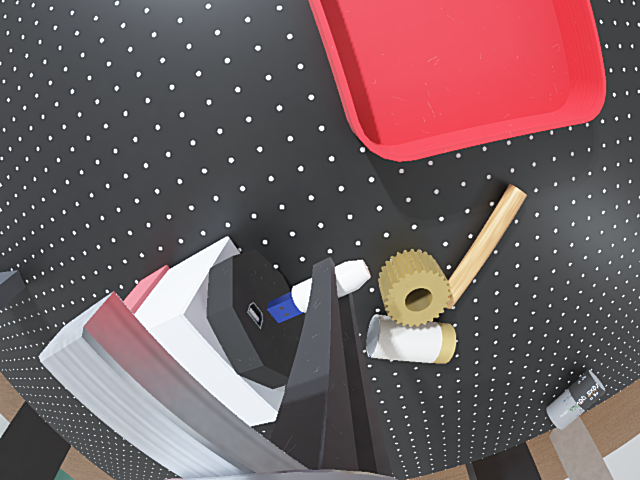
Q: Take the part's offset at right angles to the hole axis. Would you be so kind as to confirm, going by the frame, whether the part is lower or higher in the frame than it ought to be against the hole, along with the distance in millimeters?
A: Lower, 1.7 mm
